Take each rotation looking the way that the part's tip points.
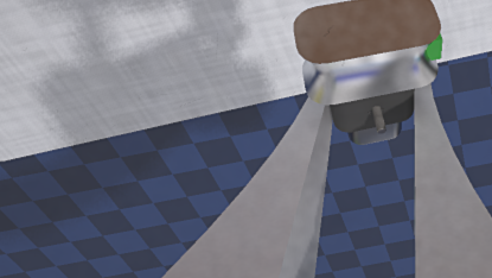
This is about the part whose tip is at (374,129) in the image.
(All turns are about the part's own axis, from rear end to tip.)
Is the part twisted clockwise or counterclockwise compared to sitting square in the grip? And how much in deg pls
Counterclockwise, 14.1°
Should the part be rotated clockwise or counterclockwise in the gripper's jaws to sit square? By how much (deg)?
Clockwise, 14.1°
